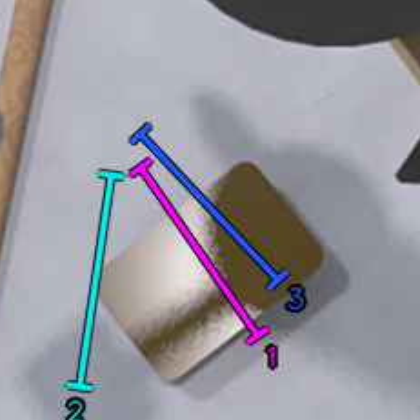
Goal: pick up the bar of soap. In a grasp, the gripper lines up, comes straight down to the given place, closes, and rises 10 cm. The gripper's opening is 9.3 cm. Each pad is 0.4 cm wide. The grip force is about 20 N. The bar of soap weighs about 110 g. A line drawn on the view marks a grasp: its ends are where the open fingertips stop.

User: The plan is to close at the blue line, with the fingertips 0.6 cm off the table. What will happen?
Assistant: A finger hits the bar of soap on the way in.
